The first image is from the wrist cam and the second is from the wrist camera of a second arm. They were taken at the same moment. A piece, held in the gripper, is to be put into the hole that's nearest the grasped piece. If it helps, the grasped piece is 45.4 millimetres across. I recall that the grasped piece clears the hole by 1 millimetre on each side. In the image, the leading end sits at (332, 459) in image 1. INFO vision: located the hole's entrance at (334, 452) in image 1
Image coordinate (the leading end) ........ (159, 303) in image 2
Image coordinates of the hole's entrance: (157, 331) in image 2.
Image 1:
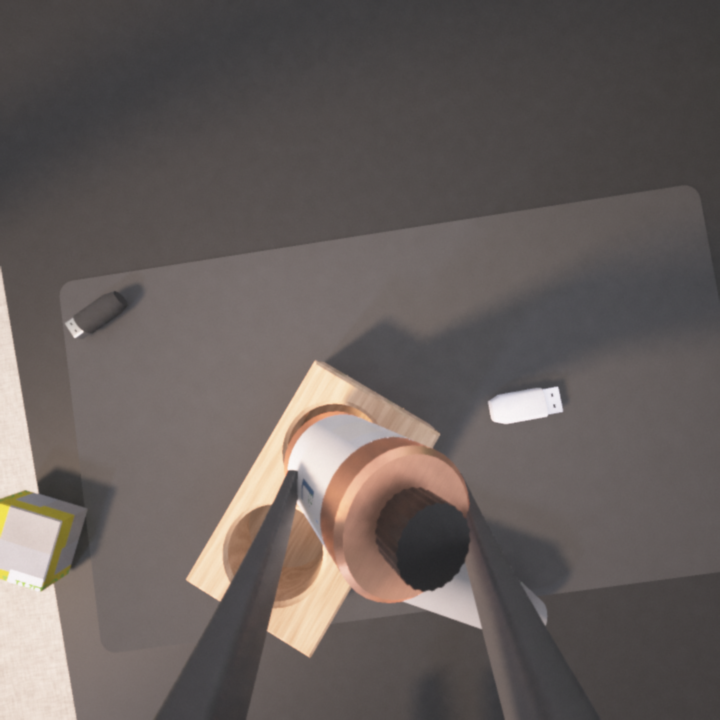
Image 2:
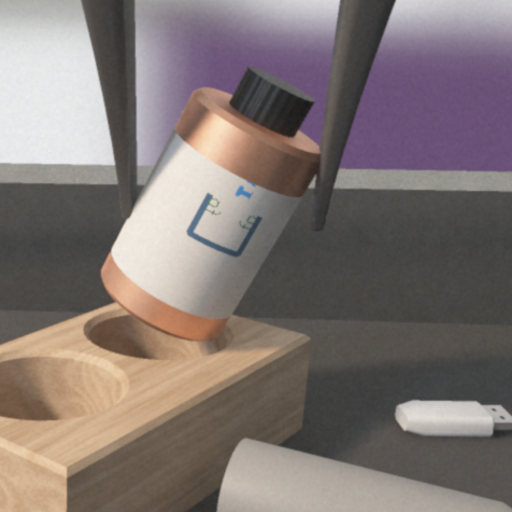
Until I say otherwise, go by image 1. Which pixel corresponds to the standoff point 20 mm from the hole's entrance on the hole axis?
(329, 462)
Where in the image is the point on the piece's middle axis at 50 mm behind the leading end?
(380, 500)
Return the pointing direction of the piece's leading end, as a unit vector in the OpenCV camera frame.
[-0.39, -0.02, 0.92]
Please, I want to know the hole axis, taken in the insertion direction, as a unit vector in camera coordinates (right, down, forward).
[0.03, 0.03, 1.00]
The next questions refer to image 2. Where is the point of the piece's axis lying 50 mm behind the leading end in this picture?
(230, 175)
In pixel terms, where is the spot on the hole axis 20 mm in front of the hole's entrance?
(160, 275)
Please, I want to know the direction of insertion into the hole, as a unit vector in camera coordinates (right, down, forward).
[-0.02, 0.95, 0.31]
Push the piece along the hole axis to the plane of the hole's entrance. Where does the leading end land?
(157, 332)
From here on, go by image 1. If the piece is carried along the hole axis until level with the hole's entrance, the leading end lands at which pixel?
(334, 454)
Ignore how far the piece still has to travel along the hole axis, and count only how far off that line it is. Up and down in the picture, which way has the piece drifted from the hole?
Down
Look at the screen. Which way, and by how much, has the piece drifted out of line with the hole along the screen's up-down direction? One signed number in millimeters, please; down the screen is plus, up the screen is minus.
+1.2 mm
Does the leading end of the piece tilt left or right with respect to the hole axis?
Left
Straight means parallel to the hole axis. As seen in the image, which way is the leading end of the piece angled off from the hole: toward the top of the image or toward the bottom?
top
